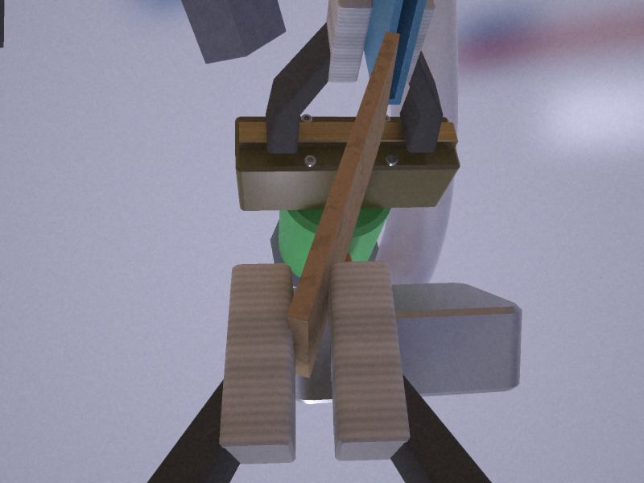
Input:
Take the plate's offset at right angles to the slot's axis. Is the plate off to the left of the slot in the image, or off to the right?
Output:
It's off to the left.
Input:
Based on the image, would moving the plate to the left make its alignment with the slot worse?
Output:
Yes
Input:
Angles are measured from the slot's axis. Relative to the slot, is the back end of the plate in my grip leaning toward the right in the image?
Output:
No
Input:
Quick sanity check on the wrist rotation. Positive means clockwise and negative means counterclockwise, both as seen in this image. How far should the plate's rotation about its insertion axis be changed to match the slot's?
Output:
2°
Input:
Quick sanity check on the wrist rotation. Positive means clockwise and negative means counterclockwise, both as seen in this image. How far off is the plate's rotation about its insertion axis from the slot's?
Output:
-2°
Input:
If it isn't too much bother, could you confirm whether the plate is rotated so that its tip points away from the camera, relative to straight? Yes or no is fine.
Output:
Yes
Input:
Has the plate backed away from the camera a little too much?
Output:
No
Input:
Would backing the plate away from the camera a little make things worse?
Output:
No
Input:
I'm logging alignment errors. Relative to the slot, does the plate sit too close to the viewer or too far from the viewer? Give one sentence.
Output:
It sits too close to the viewer.
